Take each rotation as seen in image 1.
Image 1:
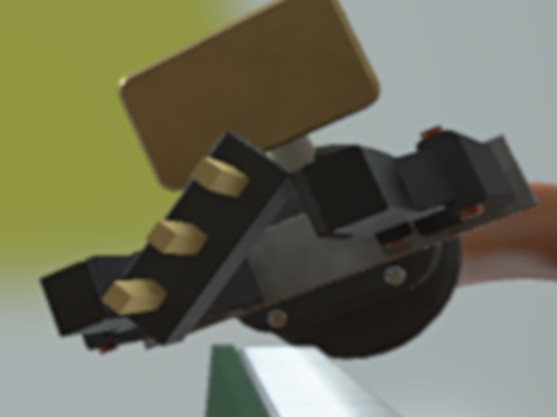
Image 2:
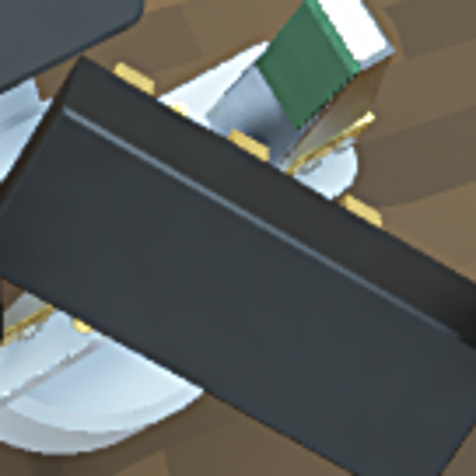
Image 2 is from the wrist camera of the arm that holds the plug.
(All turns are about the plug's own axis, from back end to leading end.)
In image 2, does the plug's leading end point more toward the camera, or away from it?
Away

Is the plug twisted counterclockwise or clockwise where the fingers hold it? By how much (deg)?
Counterclockwise, 31.5 degrees
